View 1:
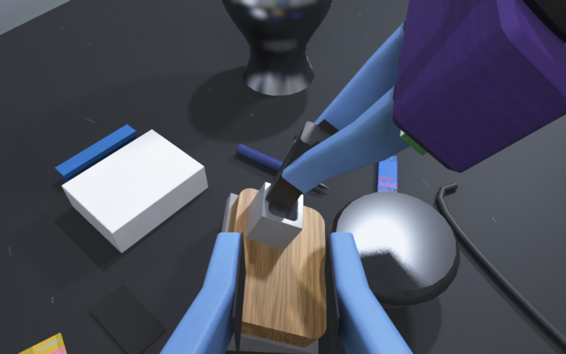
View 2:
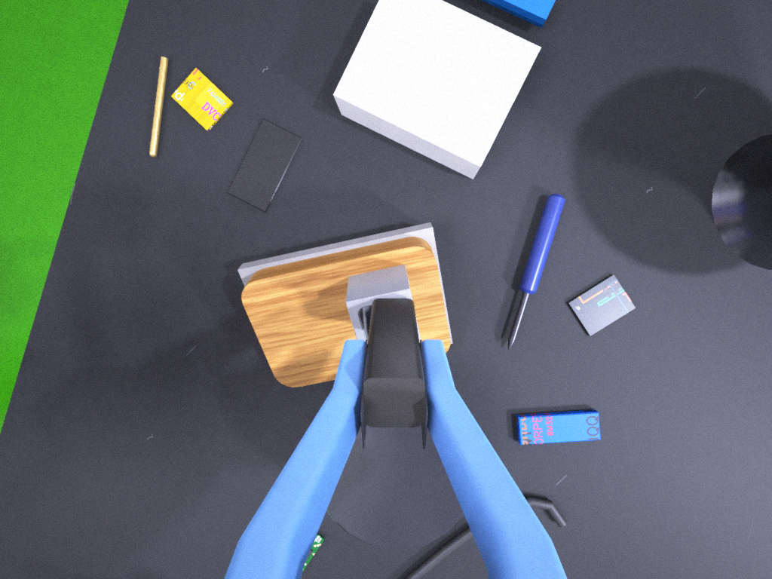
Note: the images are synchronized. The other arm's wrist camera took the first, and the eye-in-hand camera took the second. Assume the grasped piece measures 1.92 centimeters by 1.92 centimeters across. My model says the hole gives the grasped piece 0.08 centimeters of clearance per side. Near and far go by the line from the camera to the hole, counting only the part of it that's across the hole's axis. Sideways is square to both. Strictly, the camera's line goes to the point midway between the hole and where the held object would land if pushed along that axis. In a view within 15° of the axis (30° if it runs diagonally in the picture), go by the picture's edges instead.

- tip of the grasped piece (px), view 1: x=281, y=195
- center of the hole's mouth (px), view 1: x=283, y=204
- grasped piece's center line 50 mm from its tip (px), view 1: x=310, y=148
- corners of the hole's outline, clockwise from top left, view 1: x=270, y=188, x=297, y=197, x=297, y=221, x=268, y=212
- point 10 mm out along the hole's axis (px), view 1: x=290, y=196
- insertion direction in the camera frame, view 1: [-0.43, 0.59, 0.68]
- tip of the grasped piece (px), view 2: x=393, y=317
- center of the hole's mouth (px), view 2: x=384, y=323
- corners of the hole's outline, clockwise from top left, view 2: x=357, y=309, x=401, y=299, x=410, y=337, x=368, y=345
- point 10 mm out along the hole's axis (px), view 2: x=385, y=334
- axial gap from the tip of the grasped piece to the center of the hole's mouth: 2.5 mm
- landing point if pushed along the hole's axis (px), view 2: x=392, y=315
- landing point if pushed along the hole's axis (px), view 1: x=279, y=198
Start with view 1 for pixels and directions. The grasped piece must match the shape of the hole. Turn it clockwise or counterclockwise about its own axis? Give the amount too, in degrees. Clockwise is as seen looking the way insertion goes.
counterclockwise, 12.2 degrees
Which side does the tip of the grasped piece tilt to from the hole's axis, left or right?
right
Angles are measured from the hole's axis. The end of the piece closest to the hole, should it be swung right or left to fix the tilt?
It should be swung left.
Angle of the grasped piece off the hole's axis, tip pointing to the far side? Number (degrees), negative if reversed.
3.3
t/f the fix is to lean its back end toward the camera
false
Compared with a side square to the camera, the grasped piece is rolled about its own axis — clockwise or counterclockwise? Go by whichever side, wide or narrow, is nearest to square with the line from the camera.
counterclockwise
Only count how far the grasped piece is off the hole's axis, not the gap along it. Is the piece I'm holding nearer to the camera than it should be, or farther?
It's farther than it should be.
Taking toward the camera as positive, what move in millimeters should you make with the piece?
2.7 mm
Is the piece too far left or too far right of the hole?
left
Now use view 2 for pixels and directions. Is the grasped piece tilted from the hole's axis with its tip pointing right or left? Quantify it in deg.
right, 2.2 degrees
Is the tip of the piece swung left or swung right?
It's swung right.
